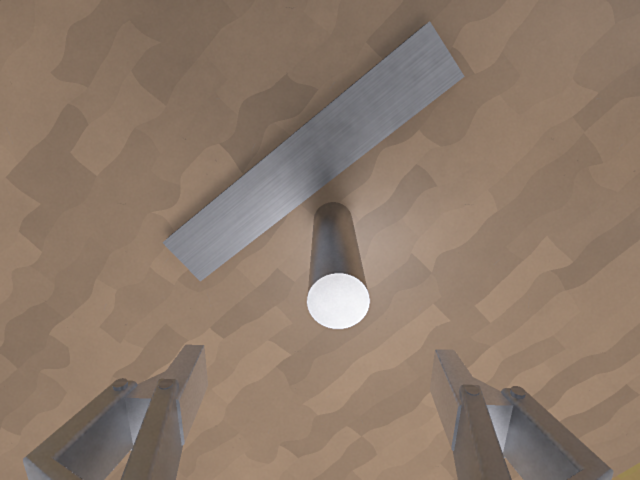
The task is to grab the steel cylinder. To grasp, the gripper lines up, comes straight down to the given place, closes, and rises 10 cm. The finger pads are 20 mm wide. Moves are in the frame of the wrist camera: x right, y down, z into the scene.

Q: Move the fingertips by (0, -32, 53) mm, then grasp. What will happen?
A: It's held firmly, and lifts cleanly.
